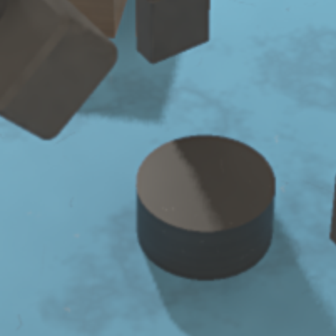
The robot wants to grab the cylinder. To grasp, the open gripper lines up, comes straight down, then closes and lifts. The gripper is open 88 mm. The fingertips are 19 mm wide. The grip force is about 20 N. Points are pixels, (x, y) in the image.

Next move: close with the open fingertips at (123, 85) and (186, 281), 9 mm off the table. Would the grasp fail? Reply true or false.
false
